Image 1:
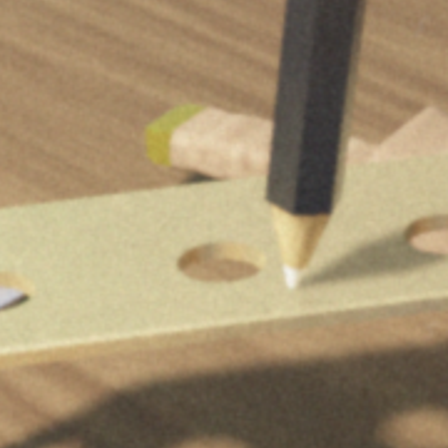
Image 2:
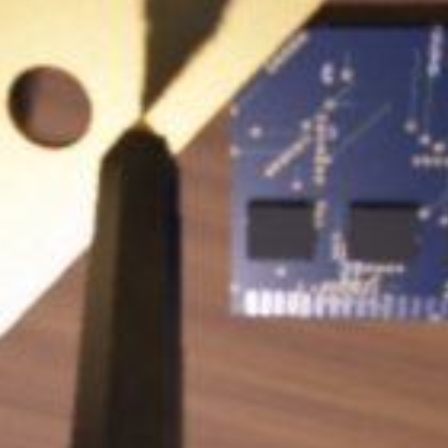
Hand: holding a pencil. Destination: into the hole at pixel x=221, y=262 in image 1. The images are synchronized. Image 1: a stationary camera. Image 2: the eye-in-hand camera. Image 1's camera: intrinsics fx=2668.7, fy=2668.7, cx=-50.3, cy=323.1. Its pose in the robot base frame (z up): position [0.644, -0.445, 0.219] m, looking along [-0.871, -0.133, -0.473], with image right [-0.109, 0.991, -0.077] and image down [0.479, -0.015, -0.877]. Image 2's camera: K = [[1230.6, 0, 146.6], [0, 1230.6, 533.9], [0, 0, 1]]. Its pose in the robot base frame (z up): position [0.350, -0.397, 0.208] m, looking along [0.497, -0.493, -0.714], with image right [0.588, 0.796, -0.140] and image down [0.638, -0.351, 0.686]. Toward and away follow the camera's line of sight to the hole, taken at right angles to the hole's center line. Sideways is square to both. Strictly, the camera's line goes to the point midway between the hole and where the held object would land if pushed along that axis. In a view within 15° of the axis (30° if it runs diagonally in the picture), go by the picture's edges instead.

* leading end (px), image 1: (292, 285)
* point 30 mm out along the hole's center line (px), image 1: (212, 8)
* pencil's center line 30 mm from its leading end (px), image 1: (322, 34)
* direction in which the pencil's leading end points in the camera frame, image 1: [-0.03, 0.85, 0.53]
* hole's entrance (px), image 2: (49, 108)
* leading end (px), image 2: (141, 118)
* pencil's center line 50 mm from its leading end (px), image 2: (129, 394)
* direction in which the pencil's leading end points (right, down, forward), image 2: [0.01, -0.67, 0.74]
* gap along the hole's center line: 0.2 mm
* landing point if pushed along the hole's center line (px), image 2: (141, 118)
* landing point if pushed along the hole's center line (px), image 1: (292, 287)

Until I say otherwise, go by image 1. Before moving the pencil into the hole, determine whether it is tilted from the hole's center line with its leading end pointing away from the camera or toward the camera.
away

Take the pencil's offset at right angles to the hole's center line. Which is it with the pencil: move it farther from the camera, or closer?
Move it farther from the camera, 6.5 mm.

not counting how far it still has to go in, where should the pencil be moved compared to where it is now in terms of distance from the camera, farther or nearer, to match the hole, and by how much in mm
farther, 6.5 mm

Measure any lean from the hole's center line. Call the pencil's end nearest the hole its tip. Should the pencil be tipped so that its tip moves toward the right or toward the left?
Its tip should move toward the right.

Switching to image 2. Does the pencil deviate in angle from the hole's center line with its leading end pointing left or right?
left

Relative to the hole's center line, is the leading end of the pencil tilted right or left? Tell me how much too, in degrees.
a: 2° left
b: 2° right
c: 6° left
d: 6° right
c
